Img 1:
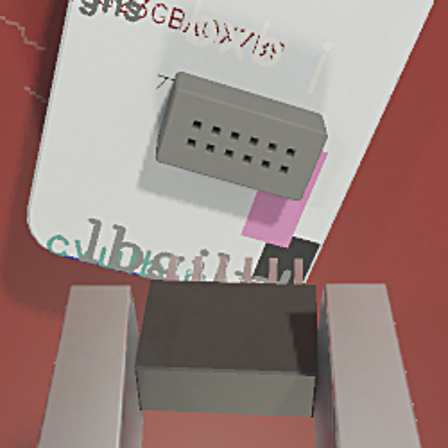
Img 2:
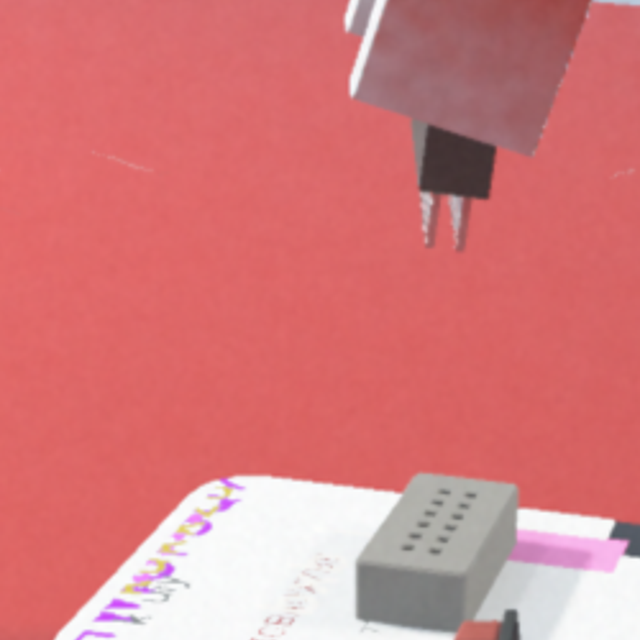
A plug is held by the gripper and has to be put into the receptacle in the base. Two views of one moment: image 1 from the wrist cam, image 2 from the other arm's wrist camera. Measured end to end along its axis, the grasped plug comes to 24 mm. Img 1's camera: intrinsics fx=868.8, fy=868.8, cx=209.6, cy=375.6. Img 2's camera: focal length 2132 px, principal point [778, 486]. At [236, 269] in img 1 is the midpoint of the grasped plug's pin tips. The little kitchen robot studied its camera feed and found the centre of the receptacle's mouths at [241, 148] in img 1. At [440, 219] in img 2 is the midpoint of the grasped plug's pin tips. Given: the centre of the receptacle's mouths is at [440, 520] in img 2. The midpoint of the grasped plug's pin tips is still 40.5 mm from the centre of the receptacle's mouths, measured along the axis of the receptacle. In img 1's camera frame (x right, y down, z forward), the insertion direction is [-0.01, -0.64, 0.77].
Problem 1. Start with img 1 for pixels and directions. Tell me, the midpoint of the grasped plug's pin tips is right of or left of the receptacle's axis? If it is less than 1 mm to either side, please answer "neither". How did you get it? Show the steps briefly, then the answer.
Leading end at [236, 269], receptacle at [241, 148]
Gap along the axis ≈ 40.5 mm
Pushed straight in, it lands at [229, 144]
Its miss has a component of 11.4 px left
Scale that way ≈ 5.63 px/mm
Offset = 11.4 / 5.63 = 2.0 mm
Final answer: left
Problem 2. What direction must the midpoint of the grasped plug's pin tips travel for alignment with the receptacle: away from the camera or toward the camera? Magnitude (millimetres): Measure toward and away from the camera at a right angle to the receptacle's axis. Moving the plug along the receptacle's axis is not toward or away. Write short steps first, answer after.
Img 1: leading end at [236, 269], receptacle at [241, 148]
Img 2: leading end at [440, 219], receptacle at [440, 520]
Let g be the gap along the axis, d the offset away from img 1's camera, and s the offset to the right in img 1
s ≈ -2.0 mm
In img 1 it looks 16.5 mm out along the axis: 0.43 g + 0.9 d + 0.01 s = 16.5
In img 2 it looks 35.7 mm out along the axis: 0.91 g + 0.05 d + 0.42 s = 35.7
Solving: g = 40.2 mm, d = -0.9 mm
Final answer: away, 0.9 mm
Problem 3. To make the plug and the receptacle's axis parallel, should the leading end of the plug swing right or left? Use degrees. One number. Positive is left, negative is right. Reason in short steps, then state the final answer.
Leading end at [236, 269]
20 mm back along its center line: [227, 370]
If it were straight, that would be at [240, 358]
The difference has a component of 14.4 px left
At about 8.0 px/mm, that's 14.4 / 8.0 = 1.8 mm
Its back end leans asin(1.8 / 20) = 5° that way, so its leading end points right
Final answer: 5
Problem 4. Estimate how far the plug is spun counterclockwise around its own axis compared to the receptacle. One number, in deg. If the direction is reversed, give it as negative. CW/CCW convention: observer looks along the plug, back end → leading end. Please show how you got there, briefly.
Across its leading end, its midline runs from [171, 267] to [301, 271]
Matched to the receptacle, that would run from [173, 251] to [297, 287]
So it's rolled about 18° counterclockwise
Final answer: 18
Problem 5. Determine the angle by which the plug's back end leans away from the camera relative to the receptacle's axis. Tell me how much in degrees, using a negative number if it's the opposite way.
6
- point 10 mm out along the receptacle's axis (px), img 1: [243, 174]
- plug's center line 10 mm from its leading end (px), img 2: [451, 140]
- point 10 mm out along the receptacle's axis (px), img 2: [441, 448]
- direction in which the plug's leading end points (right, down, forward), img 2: [-0.20, 0.87, 0.45]
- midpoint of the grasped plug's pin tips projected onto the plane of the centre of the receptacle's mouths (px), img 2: [435, 527]
